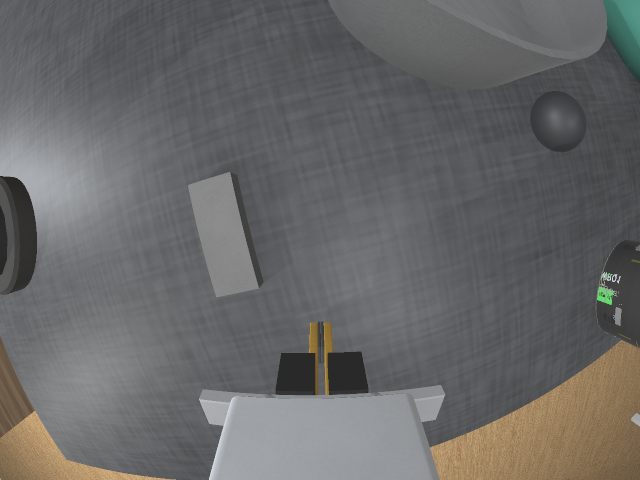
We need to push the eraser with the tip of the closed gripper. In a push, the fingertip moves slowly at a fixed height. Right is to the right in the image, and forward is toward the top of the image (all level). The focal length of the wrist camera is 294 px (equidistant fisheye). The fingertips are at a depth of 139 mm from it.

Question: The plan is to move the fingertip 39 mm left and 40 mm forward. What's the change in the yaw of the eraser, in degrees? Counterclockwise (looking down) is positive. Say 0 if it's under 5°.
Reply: -16

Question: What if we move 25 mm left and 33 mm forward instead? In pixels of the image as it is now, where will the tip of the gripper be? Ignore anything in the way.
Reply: [267, 262]
